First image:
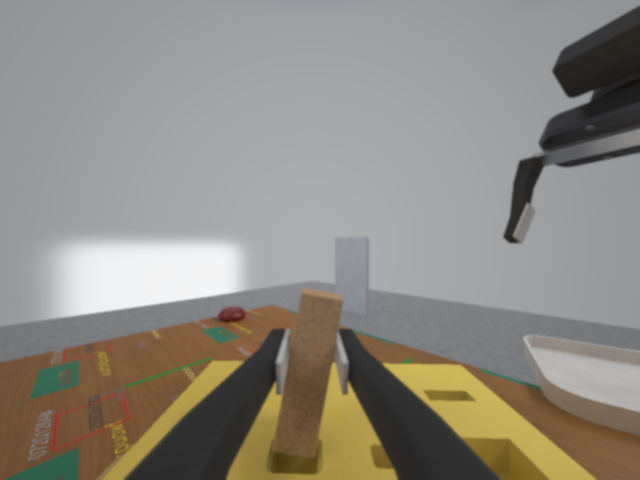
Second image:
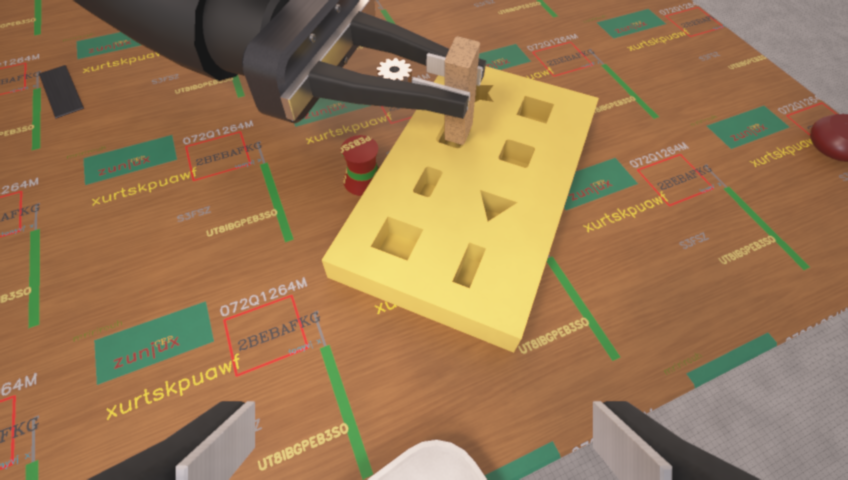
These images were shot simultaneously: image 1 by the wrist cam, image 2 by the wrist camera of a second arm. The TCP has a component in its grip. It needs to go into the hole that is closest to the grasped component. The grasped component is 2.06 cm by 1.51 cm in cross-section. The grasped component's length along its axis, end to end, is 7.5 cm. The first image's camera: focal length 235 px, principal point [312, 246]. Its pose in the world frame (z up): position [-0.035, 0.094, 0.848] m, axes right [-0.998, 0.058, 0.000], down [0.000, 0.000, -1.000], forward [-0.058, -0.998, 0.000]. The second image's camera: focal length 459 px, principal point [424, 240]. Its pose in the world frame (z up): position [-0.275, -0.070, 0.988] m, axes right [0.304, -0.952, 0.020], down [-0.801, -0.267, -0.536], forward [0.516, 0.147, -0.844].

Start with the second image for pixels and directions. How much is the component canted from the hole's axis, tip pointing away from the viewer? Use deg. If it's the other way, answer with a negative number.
10
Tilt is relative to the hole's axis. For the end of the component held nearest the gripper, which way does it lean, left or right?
left
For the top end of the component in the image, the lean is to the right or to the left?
left
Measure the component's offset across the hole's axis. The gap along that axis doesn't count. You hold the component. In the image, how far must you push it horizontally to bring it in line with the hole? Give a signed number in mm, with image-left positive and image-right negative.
+3.3 mm
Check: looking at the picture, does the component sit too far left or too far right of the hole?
Too far right
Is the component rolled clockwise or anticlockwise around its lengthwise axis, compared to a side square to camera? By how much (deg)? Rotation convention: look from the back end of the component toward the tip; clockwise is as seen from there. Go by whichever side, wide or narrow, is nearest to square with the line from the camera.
17 degrees clockwise
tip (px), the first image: [294, 441]
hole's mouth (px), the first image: [295, 453]
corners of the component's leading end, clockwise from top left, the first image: [276, 426], [314, 433], [315, 459], [271, 450]
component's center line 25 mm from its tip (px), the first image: [303, 392]
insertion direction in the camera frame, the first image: [0.00, 1.00, 0.00]
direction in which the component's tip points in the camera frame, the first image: [-0.18, 0.98, 0.00]
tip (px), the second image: [458, 131]
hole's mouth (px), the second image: [453, 133]
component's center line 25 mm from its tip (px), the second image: [459, 108]
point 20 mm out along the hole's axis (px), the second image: [456, 112]
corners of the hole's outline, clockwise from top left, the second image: [448, 120], [469, 126], [459, 147], [437, 140]
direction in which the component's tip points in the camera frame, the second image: [0.04, 0.38, 0.92]
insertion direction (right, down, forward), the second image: [-0.02, 0.54, 0.84]
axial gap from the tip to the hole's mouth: 3.1 mm
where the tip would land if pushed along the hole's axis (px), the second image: [458, 134]
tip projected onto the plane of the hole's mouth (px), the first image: [294, 447]
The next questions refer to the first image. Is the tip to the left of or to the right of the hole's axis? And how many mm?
0.4 mm left
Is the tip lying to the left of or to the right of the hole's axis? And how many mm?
0.4 mm left
